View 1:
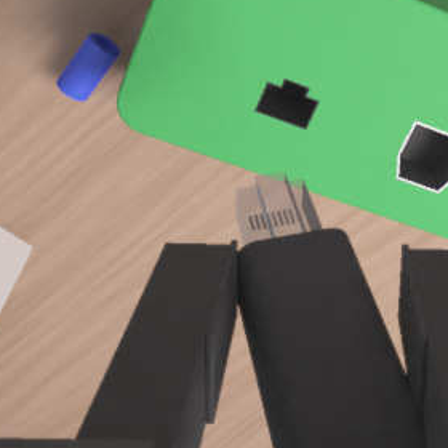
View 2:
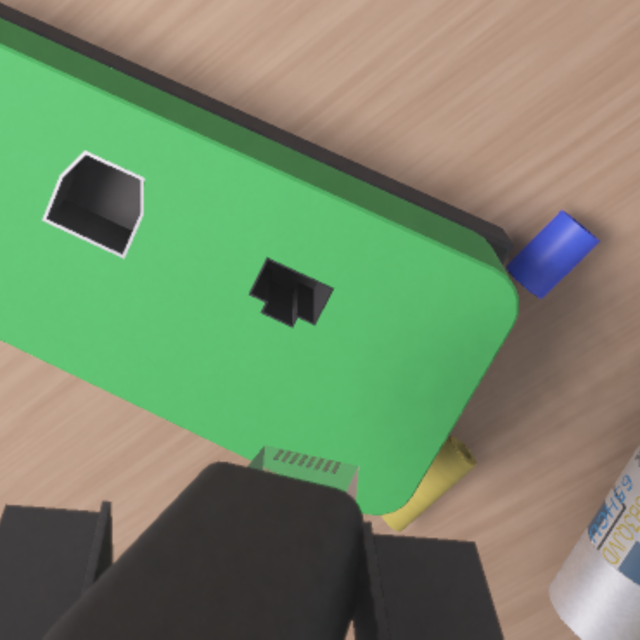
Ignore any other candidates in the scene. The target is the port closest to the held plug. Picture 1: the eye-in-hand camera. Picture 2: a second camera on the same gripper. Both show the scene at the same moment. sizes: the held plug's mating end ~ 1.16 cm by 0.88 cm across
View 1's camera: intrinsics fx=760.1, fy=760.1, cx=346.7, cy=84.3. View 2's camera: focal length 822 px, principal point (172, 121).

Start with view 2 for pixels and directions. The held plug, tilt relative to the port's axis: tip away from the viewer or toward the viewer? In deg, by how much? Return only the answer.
Away, 13°
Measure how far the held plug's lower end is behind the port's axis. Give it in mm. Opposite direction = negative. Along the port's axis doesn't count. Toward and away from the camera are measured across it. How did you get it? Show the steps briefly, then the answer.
View 2: tip at (309, 481), port at (290, 291)
View 1: tip at (269, 196), port at (287, 106)
Let g be the gap along the axis, d the offset away from view 2's camera, and s the offset to the right in view 2
s ≈ 3.6 mm
In view 2 it looks 22.5 mm out along the axis: 0.4 g + 0.92 d - 0.03 s = 22.5
In view 1 it looks 15.4 mm out along the axis: 0.41 g - 0.91 d - 0.02 s = 15.4
Solving: g = 47.0 mm, d = 4.2 mm
=> 4.2
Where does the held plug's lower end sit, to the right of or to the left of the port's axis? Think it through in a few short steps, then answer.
Tip at (309, 481), port at (290, 291)
Gap along the axis ≈ 47.0 mm
Pushed straight in, it lands at (310, 315)
Its miss has a component of 20.6 px to the right
Scale that way ≈ 5.73 px/mm
Offset = 20.6 / 5.73 = 3.6 mm
=> Right
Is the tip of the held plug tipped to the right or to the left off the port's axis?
Right
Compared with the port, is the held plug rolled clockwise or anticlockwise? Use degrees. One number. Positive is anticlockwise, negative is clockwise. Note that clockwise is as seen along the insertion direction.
22
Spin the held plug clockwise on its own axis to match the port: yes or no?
Yes
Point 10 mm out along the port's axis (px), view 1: (287, 124)
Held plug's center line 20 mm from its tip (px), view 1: (298, 286)
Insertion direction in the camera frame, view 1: [-0.08, -0.38, 0.92]
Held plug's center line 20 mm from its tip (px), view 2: (263, 557)
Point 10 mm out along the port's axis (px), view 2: (289, 315)
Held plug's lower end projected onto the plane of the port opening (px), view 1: (271, 89)
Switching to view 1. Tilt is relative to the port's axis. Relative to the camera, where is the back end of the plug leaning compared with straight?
Away from the camera
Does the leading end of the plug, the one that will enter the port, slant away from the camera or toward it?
toward
